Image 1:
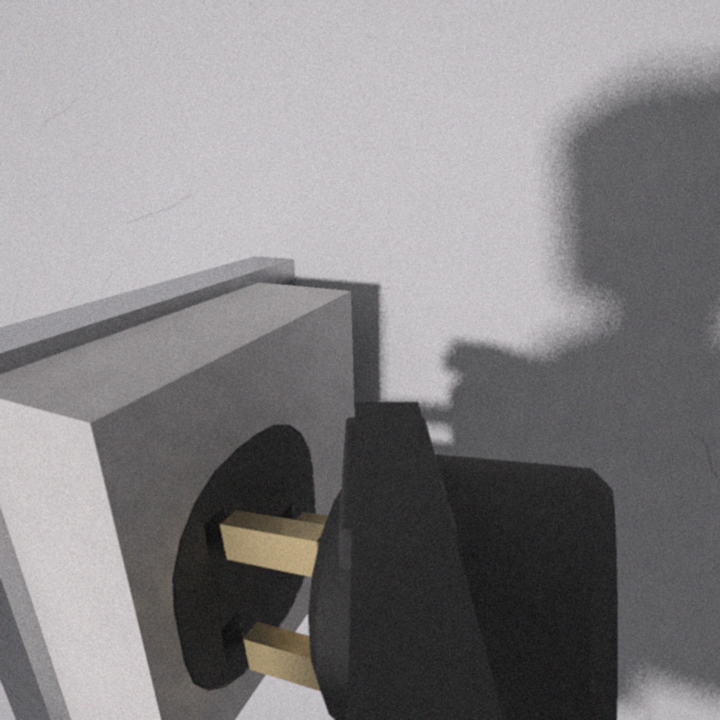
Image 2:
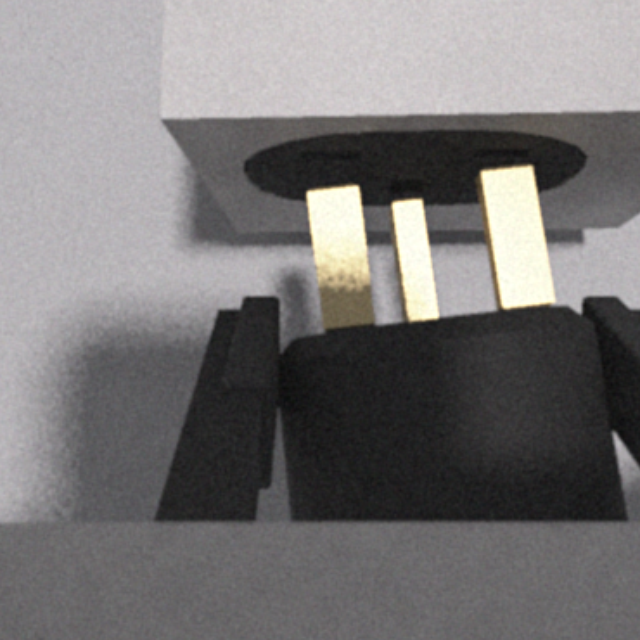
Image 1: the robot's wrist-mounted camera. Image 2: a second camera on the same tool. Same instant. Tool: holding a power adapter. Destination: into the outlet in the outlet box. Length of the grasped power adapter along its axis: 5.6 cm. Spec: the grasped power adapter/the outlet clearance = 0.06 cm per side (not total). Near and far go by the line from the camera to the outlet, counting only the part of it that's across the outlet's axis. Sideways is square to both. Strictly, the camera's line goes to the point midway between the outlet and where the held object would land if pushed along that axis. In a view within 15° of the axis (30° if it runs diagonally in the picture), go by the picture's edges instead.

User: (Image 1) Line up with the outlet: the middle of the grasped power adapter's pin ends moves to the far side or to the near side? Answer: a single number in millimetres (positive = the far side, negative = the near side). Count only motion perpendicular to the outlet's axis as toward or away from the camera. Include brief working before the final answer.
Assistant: Image 1: leading end at (271,555), outlet at (259,550)
Image 2: leading end at (409,193), outlet at (411,174)
Let g be the gap along the axis, d the offset away from image 1's camera, and s the offset downward in image 1
s ≈ 0.1 mm
In image 1 it looks 2.5 mm out along the axis: 0.87 g + 0.49 d = 2.5
In image 2 it looks -0.3 mm across the axis (right is positive): -0.79 d - 0.62 s = -0.3
Solving: g = 2.7 mm, d = 0.3 mm
Answer: -0.3
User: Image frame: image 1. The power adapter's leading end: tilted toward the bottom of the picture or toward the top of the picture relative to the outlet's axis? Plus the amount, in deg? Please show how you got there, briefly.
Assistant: Leading end at (271,555)
50 mm back along its center line: (567,614)
If it were straight, that would be at (563,657)
The difference has a component of 42.1 px toward the top of the picture
At about 7.62 px/mm, that's 42.1 / 7.62 = 5.5 mm
Its tail end leans asin(5.5 / 50) = 6° that way, so its leading end points toward the bottom of the picture
Answer: 6 degrees down
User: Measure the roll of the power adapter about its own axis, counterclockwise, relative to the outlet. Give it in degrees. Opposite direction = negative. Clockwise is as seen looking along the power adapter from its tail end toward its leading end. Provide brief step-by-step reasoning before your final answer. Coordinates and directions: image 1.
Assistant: Across its leading end, its midline runs from (259,486) to (283,619)
Matched to the outlet, that would run from (256,488) to (285,616)
So it's rolled about 3° clockwise
Answer: -3
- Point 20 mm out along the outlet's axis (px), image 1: (356,584)
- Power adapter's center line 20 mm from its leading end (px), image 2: (429,339)
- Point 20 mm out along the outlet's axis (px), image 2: (415,319)
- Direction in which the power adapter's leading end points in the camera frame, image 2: [-0.12, -0.97, 0.20]
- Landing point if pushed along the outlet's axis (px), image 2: (408,174)
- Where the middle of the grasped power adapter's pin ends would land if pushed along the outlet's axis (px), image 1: (259,551)
